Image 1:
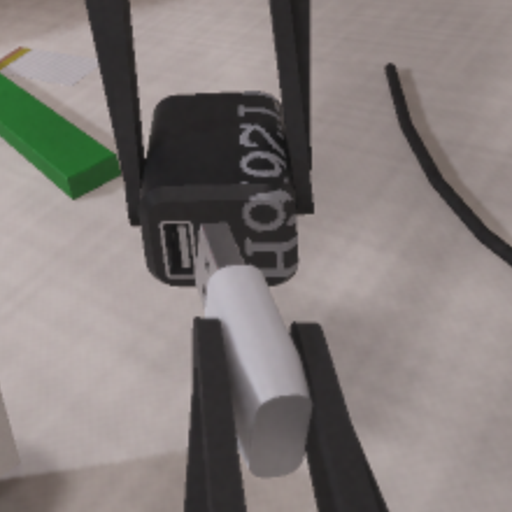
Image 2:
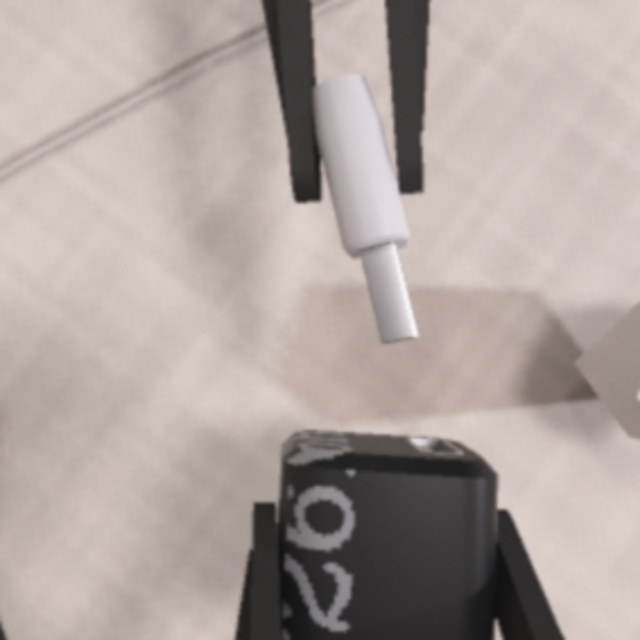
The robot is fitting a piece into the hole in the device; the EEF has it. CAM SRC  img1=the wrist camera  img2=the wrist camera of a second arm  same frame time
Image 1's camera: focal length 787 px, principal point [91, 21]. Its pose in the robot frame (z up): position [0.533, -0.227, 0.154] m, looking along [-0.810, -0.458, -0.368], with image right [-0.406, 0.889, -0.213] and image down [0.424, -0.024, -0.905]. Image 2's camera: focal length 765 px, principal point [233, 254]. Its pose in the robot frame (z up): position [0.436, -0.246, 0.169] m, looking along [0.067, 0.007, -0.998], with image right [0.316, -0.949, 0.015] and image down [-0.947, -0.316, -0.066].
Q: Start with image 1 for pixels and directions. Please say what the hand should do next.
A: Swing the piece's back end 15° left, pivoting on its leading end. Turn it 9° counterclockwise, as seen from its back end. Shift the piece 5.4 mm left and 13.2 mm away from the camera. Then slide it straight in.
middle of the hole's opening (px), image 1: [179, 250]
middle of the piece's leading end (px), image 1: [210, 252]
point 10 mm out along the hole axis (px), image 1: [176, 289]
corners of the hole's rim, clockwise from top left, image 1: [162, 223], [189, 223], [195, 275], [169, 275]
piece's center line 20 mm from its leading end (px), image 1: [247, 350]
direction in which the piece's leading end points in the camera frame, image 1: [-0.12, -0.41, 0.90]
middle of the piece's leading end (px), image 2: [399, 339]
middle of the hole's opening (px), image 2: [433, 445]
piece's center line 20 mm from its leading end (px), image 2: [363, 190]
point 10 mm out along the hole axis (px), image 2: [435, 374]
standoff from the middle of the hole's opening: 14.8 mm
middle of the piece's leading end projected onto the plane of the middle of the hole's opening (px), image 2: [396, 457]
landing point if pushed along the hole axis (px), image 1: [212, 194]
